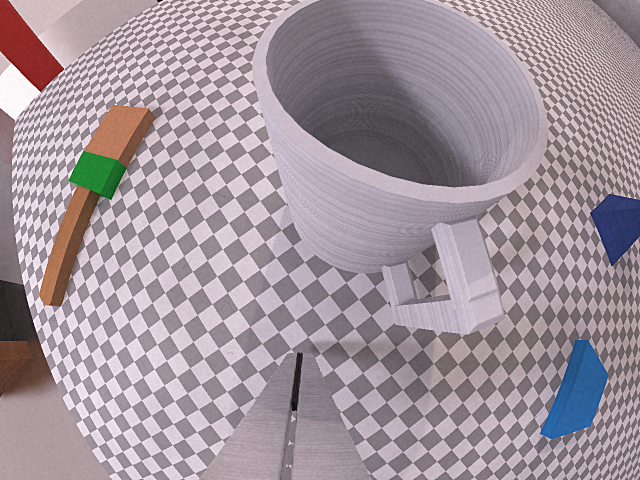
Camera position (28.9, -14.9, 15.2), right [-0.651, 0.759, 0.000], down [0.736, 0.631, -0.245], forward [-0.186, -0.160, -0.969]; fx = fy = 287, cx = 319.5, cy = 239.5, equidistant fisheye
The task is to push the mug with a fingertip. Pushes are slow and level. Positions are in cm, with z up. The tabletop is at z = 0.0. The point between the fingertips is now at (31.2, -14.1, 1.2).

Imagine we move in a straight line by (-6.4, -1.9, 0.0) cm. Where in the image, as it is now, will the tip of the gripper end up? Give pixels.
(354, 235)

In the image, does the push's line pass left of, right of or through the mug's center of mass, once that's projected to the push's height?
Through it

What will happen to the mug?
It slides along with almost no turn.
